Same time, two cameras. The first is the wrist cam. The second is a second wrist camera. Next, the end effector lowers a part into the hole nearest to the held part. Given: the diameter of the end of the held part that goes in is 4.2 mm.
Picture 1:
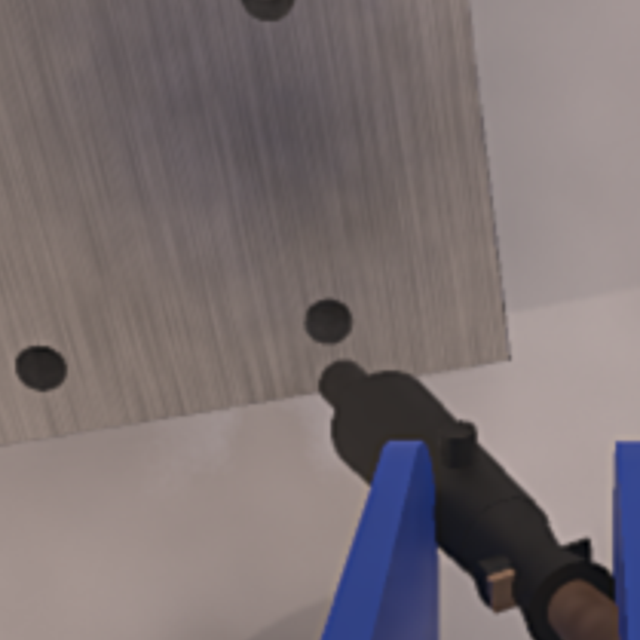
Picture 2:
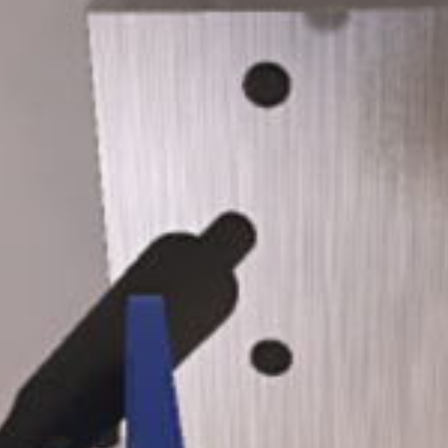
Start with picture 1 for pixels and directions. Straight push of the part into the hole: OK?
No. Swing the part's tail end 16 degrees to the left, pivoting on its tip. Move the part 4.2 mm away from the viewer. Then guide it straight in.
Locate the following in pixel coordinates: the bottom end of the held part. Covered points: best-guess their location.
[341, 382]
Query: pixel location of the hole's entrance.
[328, 322]
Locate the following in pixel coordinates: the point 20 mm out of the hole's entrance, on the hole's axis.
[346, 409]
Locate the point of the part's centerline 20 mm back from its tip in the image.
[438, 476]
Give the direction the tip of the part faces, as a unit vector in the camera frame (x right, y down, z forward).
[-0.48, -0.46, 0.75]
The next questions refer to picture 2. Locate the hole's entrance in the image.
[266, 85]
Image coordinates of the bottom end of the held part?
[235, 232]
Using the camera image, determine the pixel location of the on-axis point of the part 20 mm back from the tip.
[129, 343]
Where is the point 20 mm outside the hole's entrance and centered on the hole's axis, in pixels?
[239, 170]
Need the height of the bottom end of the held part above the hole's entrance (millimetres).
23.3
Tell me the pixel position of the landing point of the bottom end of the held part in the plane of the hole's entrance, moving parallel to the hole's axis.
[267, 126]
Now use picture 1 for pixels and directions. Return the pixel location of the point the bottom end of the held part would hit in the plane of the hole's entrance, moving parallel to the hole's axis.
[320, 281]
